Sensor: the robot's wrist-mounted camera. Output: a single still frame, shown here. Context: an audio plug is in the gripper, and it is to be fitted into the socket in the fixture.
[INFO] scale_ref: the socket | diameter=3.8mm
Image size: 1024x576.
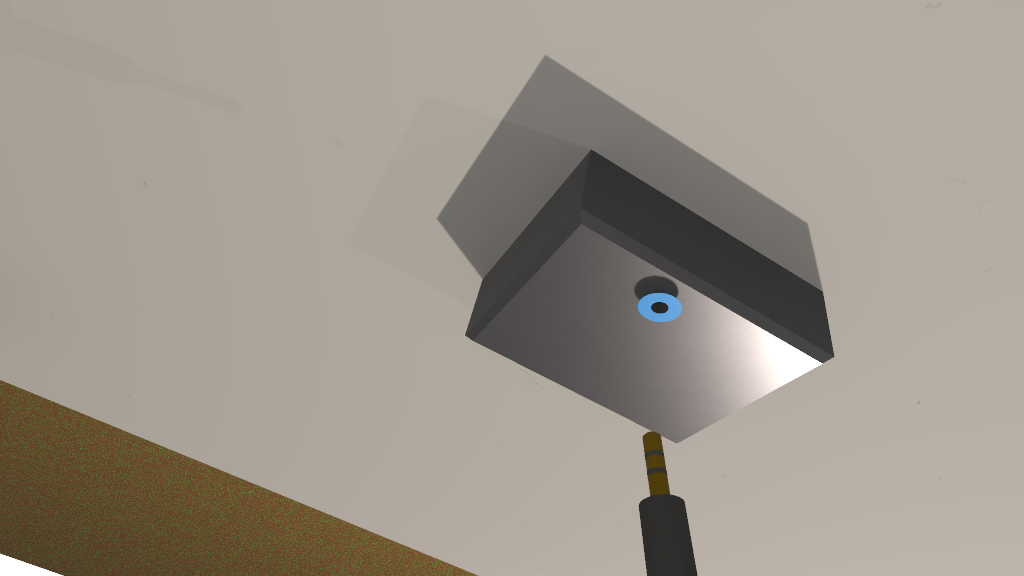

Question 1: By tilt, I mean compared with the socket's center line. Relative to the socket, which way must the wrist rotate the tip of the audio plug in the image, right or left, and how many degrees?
Right, 10 degrees
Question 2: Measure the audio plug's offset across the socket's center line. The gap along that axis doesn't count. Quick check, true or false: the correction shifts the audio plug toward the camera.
True
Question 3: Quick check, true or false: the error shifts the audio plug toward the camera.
False
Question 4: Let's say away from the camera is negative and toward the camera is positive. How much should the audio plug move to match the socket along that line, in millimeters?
+1 mm
